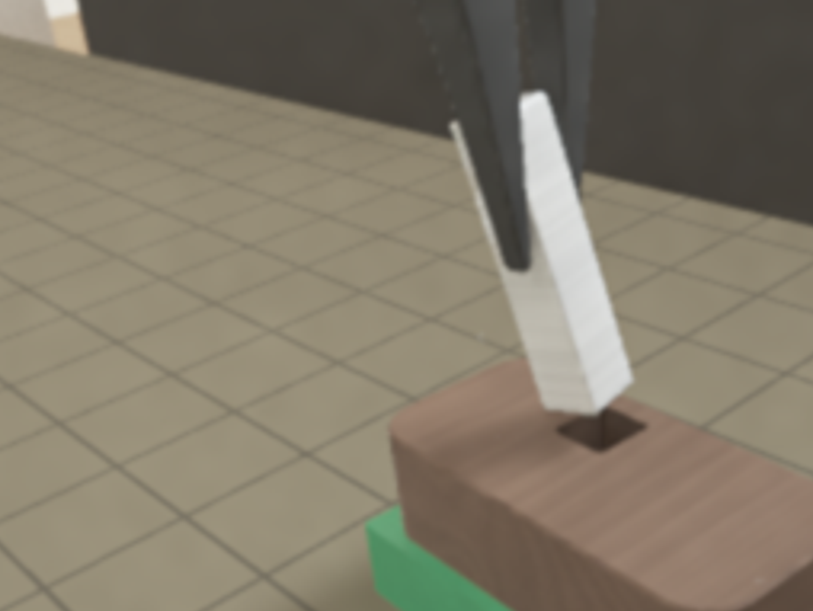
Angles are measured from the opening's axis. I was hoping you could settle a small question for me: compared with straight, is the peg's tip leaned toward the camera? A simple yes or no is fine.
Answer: Yes
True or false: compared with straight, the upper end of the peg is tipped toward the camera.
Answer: False
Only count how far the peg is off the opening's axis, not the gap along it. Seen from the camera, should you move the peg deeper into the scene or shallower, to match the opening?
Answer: Shallower
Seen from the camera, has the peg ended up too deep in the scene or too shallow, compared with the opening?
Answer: Too deep
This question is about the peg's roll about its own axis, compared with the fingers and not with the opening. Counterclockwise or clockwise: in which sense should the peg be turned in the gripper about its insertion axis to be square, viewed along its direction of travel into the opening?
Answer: Counterclockwise
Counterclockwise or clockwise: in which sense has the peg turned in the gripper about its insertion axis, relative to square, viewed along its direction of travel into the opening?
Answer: Clockwise
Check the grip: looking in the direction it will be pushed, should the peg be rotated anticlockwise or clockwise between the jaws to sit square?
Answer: It should be rotated anticlockwise between the jaws.
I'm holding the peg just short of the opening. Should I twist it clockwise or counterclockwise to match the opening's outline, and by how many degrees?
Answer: Clockwise, 10.4 degrees.
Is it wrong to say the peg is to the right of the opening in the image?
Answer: Yes
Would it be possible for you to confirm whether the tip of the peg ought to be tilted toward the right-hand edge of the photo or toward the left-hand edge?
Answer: It ought to be tilted toward the left-hand edge.
